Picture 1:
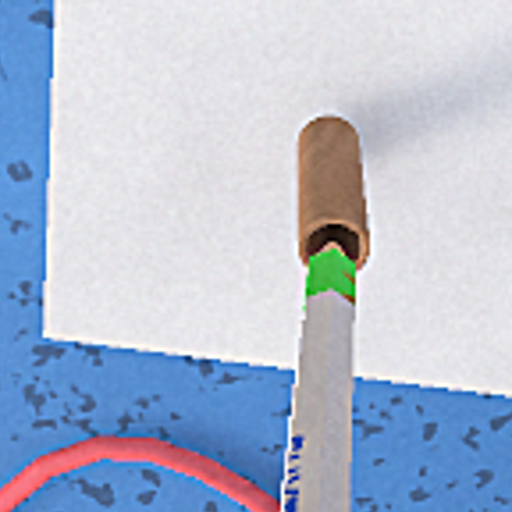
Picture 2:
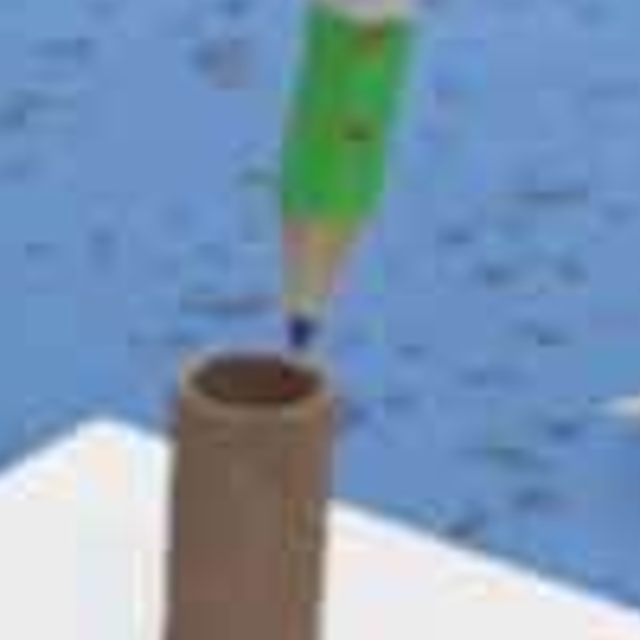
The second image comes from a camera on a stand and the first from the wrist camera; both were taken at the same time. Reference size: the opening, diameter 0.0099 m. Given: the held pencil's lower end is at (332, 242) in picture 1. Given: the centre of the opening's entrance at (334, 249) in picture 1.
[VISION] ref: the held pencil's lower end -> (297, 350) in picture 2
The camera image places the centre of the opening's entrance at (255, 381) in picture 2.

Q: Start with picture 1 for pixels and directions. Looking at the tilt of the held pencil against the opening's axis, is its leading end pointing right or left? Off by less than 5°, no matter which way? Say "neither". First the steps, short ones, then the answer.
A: Leading end at (332, 242)
50 mm back along its center line: (323, 382)
If it were straight, that would be at (342, 414)
The difference has a component of 17.2 px left
At about 7.15 px/mm, that's 17.2 / 7.15 = 2.4 mm
Its tail end leans asin(2.4 / 50) = 3° that way, so its leading end points right
Answer: neither
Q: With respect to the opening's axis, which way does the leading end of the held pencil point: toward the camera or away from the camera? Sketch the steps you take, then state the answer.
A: If it were straight, the held pencil would be seen about 29° from end-on
It's seen about 23° from end-on
Its tail end leans 29 - 23 = 6° toward the camera, so its leading end points away from the camera
Answer: Away
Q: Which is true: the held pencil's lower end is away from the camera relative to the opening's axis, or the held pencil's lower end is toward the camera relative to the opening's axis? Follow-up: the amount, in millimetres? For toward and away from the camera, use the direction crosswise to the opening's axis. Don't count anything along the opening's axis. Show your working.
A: Picture 1: leading end at (332, 242), opening at (334, 249)
Picture 2: leading end at (297, 350), opening at (255, 381)
Let g be the gap along the axis, d the offset away from picture 1's camera, and s the offset to the right in picture 1
s ≈ -0.2 mm
In picture 1 it looks -1.2 mm out along the axis: 0.49 g + 0.87 d = -1.2
In picture 2 it looks 2.5 mm out along the axis: 0.9 g + 0.16 d - 0.41 s = 2.5
Solving: g = 3.3 mm, d = -3.2 mm
Answer: 3.2 mm toward
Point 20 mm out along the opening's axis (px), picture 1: (337, 308)
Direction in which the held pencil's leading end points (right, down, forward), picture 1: [0.05, -0.50, 0.86]
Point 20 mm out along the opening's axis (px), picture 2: (267, 142)
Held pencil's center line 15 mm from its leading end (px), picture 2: (331, 171)
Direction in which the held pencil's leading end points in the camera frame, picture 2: [-0.12, 0.85, 0.52]
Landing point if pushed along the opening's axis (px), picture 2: (294, 389)
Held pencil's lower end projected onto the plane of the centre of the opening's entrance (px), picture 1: (332, 233)
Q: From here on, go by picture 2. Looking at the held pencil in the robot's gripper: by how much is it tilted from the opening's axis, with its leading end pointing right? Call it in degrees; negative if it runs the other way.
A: -7
